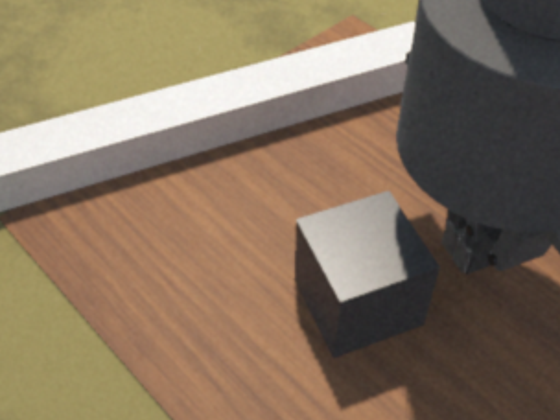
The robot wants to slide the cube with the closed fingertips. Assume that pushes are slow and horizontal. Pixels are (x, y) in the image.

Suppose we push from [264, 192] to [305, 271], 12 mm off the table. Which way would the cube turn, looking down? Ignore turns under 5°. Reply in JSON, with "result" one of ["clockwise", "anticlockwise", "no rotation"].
{"result": "anticlockwise"}
